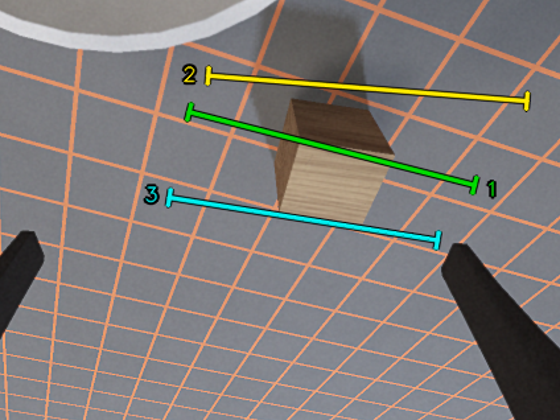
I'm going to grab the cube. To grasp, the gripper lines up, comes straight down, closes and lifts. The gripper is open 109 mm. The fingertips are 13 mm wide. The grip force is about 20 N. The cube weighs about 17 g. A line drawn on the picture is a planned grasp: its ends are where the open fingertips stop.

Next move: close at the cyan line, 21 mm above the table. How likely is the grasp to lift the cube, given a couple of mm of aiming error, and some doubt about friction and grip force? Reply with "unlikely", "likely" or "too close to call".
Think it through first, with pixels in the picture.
Open fingertips: (169, 197) and (437, 240)
Way in: clear.
Between the pads: nothing. They close 3 mm to the side of it.
Answer: unlikely
